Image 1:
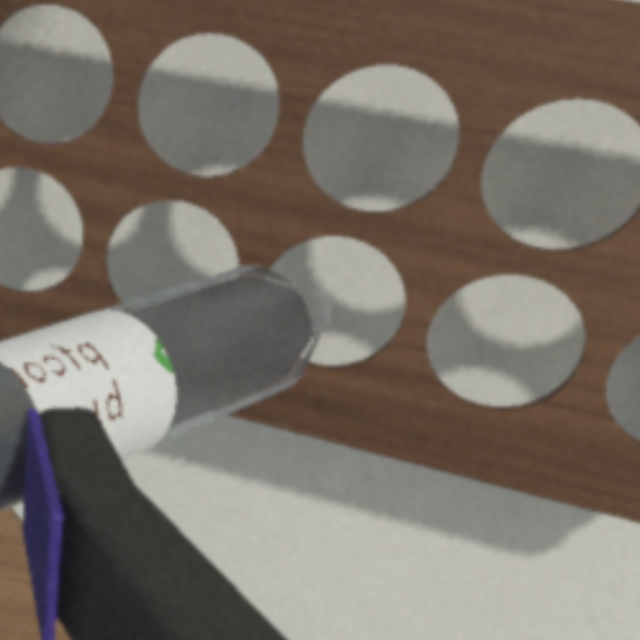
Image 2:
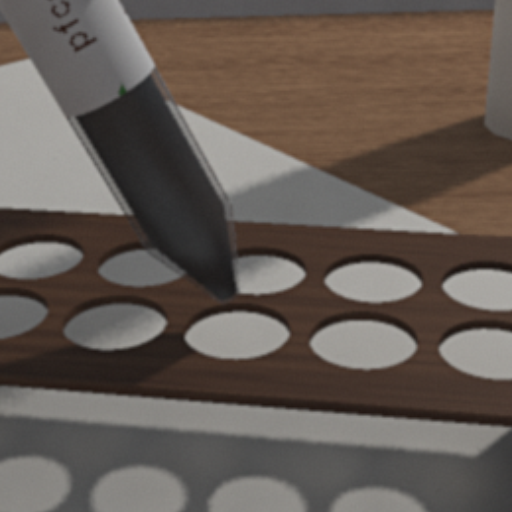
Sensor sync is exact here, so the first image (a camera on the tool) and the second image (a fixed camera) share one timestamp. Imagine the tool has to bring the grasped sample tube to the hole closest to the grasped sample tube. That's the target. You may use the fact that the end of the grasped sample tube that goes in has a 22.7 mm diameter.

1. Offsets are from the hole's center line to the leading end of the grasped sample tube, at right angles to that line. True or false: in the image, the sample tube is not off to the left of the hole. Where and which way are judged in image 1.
False
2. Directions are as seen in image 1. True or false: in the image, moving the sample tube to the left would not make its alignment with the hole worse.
False
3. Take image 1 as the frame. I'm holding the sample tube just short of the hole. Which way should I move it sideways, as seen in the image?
Right.
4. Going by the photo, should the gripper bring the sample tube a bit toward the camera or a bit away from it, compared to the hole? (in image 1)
A bit away from the camera, 1.6 mm.
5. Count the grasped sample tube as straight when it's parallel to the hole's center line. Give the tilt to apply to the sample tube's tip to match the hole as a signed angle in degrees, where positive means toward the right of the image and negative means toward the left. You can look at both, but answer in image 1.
-26°
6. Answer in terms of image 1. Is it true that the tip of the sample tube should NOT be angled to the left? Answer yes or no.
no
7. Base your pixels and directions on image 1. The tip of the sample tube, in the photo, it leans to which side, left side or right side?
right
